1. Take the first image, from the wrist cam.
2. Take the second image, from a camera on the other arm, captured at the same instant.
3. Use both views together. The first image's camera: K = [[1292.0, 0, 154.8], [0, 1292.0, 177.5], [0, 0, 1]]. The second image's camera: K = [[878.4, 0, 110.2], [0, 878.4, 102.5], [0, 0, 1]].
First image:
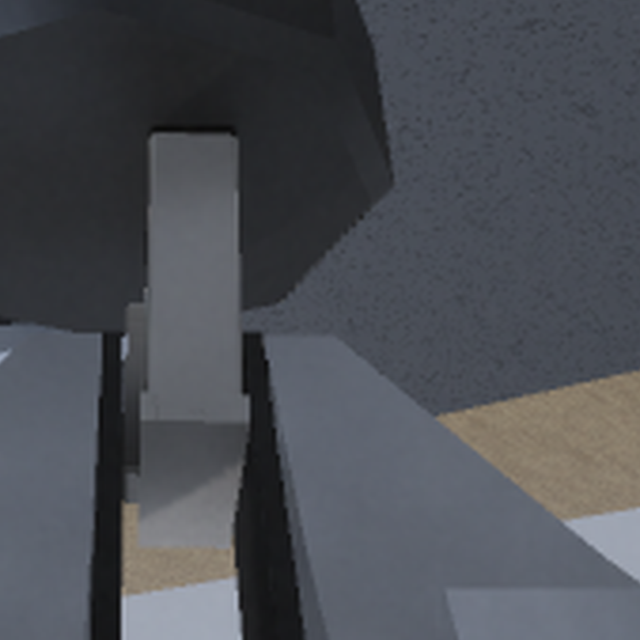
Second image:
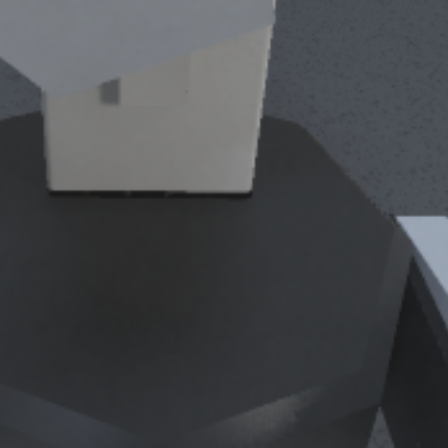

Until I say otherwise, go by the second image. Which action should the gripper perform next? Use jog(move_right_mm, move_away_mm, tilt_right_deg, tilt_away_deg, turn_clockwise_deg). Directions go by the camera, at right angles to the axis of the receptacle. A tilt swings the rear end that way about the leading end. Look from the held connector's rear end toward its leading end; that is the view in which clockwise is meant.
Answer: jog(0.1, 0.0, 0, 1, 0)
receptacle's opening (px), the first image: (188, 201)
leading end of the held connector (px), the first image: (188, 206)
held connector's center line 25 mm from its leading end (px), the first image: (189, 486)
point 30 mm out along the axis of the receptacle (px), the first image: (197, 545)
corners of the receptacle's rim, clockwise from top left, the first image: (149, 124), (238, 125), (222, 268), (145, 267)
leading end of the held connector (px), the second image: (148, 170)
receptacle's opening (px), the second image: (149, 174)
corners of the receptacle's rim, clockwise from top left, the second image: (51, 151), (245, 153), (253, 199), (46, 197)
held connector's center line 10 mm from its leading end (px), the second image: (151, 88)
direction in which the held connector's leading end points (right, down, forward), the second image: [0.00, 0.80, 0.60]
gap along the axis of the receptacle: 0.6 mm
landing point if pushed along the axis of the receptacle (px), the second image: (148, 174)
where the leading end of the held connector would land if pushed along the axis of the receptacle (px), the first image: (188, 201)
